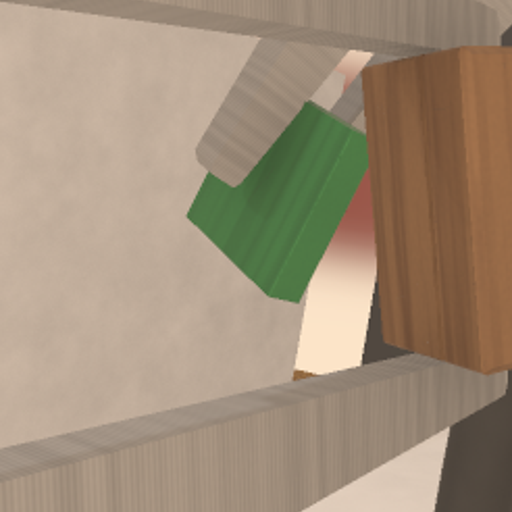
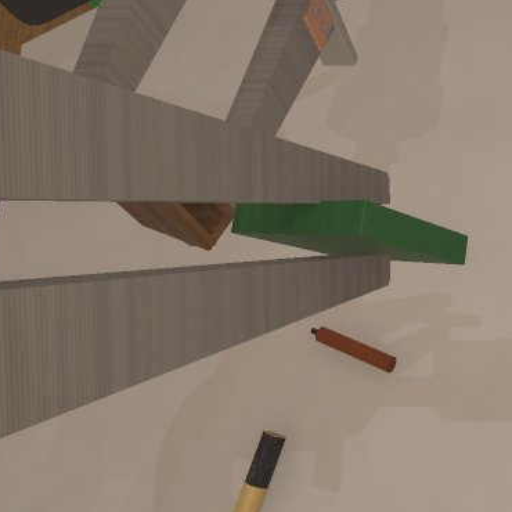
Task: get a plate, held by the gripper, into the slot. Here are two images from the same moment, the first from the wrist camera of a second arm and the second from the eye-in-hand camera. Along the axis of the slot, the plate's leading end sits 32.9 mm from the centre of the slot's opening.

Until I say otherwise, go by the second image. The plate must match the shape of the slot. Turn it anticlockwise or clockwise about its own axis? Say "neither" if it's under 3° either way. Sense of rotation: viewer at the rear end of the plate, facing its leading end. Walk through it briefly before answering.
Across its leading end, its midline runs from [291, 246] to [295, 219]
Matched to the slot, that would run from [286, 244] to [299, 221]
So it's rolled about 24° anticlockwise
Answer: clockwise
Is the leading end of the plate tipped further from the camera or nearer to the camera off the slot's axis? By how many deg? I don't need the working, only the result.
18° further
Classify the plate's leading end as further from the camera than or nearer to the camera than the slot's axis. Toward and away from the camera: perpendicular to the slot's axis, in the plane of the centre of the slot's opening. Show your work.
The second image: leading end at [293, 232], slot at [185, 190]
The first image: leading end at [325, 219], slot at [413, 203]
Let g be the gap along the axis, d the offset away from the second image's camera, and s the offset downward in the second image
s ≈ 1.5 mm
In the second image it looks 25.5 mm out along the axis: 0.7 g + 0.71 d = 25.5
In the first image it looks 3.7 mm across the axis (down is positive): 0.97 d + 0.25 s = 3.7
Solving: g = 33.0 mm, d = 3.4 mm
Answer: further
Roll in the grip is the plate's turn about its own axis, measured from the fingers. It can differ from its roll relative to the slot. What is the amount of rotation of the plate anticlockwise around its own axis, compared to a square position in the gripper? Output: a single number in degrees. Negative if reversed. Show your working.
Across its leading end, its midline runs from [291, 246] to [295, 219]
Square in the fingers, that would run from [293, 246] to [293, 219]
So it's rolled about 13° clockwise
Answer: -13
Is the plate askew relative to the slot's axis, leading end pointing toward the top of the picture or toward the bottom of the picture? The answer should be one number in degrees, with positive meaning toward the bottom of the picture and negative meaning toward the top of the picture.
11
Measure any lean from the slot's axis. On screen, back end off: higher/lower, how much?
Higher, 11°
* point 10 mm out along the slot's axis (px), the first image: [382, 201]
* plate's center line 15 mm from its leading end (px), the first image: [288, 189]
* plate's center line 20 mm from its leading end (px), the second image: [352, 234]
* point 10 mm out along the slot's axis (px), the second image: [214, 199]
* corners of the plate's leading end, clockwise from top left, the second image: [235, 203], [344, 233], [341, 257], [230, 232]
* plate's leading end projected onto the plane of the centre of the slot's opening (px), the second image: [193, 198]
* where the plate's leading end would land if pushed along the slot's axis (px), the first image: [415, 227]
